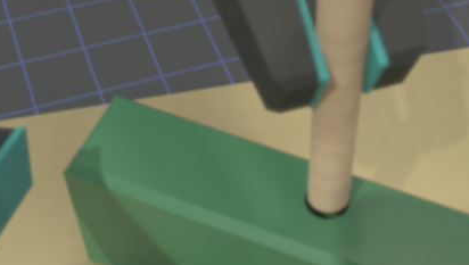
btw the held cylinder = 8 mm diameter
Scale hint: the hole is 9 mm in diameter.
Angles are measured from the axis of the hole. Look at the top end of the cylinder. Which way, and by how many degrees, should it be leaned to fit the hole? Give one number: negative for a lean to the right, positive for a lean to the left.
-3°
